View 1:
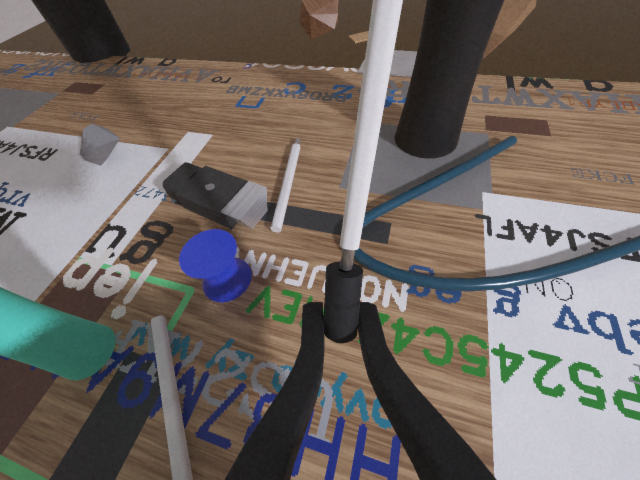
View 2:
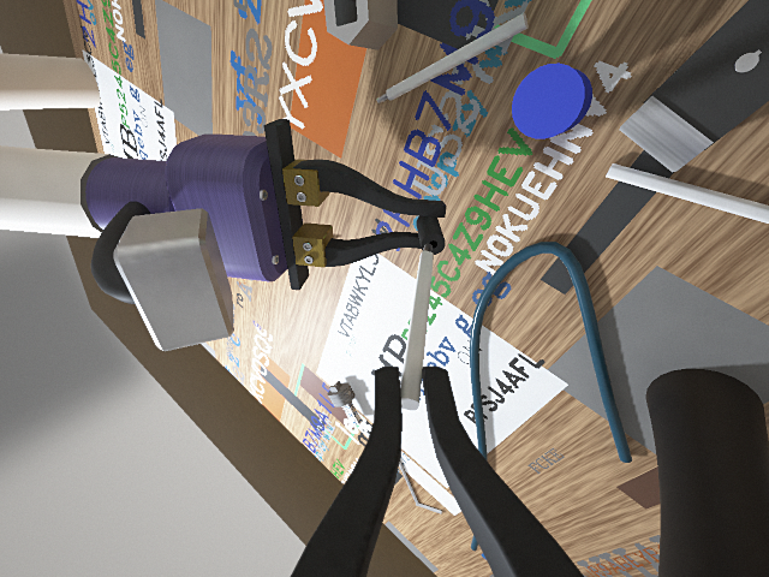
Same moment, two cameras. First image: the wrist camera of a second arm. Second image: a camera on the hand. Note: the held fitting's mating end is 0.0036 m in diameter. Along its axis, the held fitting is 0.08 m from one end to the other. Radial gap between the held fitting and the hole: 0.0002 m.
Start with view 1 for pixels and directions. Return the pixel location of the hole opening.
(344,269)
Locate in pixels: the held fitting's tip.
(345,267)
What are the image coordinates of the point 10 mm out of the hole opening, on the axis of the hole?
(346,237)
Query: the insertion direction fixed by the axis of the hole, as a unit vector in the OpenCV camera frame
[-0.03, 0.94, 0.35]
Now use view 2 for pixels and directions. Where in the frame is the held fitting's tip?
(428,246)
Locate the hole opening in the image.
(433,244)
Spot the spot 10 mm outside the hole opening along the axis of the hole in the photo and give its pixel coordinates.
(436,256)
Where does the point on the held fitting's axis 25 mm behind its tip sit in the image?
(423,280)
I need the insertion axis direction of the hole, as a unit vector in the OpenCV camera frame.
[0.00, -0.60, 0.80]
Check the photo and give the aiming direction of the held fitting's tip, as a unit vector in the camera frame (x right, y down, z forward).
[0.18, -0.62, 0.76]
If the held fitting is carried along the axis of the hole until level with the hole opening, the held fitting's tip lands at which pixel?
(427,244)
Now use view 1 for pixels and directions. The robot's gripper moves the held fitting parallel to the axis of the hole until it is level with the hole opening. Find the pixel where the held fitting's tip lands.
(345,273)
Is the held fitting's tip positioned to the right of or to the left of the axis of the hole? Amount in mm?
0.4 mm right
